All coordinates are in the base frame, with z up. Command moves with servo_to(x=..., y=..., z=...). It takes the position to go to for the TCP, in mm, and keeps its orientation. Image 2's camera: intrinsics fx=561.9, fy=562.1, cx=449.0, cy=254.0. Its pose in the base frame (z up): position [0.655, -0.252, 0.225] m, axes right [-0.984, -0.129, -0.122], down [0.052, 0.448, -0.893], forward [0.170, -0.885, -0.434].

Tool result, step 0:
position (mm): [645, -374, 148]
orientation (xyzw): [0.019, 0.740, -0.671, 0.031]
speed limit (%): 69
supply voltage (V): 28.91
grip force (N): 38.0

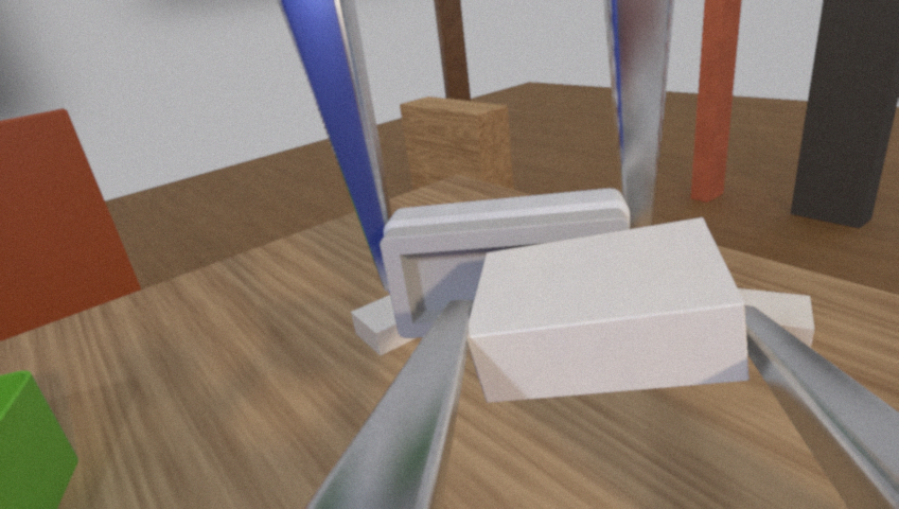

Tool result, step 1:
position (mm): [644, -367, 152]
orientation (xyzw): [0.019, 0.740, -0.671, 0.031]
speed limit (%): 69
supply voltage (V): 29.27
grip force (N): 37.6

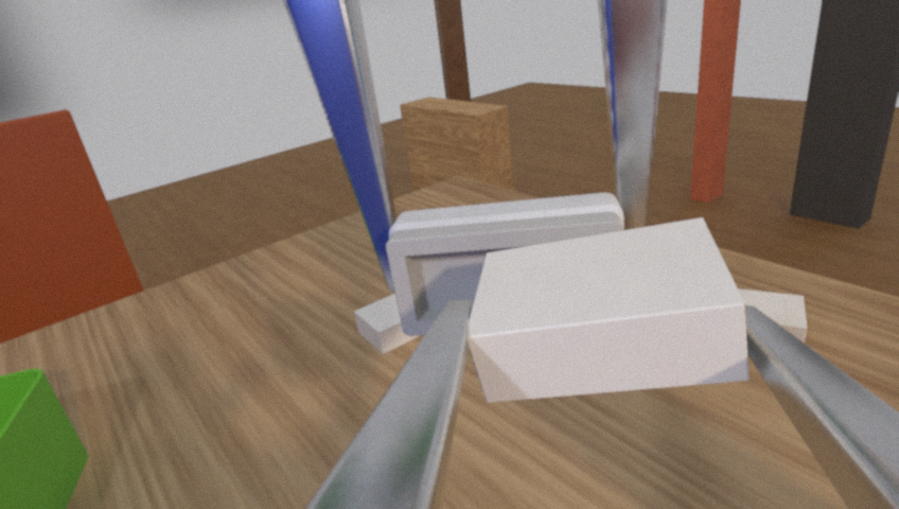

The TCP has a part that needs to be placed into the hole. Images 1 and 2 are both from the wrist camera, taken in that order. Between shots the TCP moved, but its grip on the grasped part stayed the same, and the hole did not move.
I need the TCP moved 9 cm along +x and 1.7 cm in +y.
servo_to(x=734, y=-350, z=152)
